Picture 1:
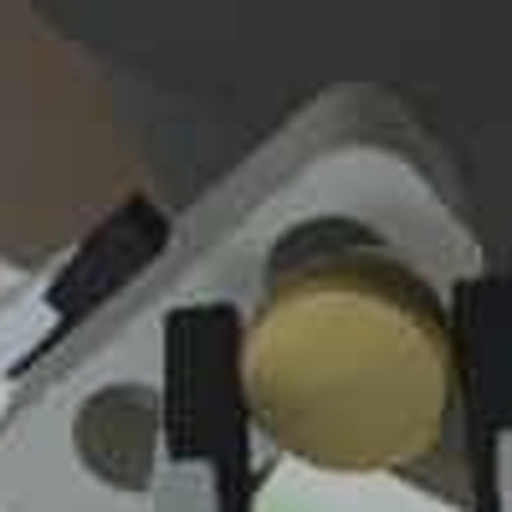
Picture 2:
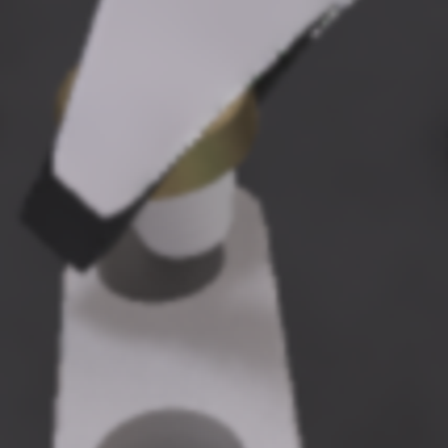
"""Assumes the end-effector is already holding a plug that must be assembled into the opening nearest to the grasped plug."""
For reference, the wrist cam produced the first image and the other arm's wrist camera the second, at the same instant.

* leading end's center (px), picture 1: (374, 292)
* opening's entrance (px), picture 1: (330, 281)
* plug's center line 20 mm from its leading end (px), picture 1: (347, 370)
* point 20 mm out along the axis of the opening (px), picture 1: (330, 356)
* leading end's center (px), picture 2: (185, 221)
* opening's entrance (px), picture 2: (160, 258)
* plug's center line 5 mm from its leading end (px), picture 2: (178, 194)
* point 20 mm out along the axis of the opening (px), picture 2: (143, 127)
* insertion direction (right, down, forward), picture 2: [0.08, 0.66, 0.75]
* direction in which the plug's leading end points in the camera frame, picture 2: [0.18, 0.55, 0.82]
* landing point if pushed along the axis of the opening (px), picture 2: (187, 237)
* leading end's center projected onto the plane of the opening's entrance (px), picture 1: (373, 284)
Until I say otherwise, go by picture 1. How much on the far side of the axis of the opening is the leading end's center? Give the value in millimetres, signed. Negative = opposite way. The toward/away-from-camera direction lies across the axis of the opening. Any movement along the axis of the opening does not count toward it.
0.5
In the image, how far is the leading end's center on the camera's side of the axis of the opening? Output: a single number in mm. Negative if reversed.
-0.5
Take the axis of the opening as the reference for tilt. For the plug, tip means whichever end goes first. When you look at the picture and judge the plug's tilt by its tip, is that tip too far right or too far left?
The tip is too far right.
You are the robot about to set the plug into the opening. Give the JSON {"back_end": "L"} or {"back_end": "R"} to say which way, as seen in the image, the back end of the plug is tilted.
{"back_end": "L"}
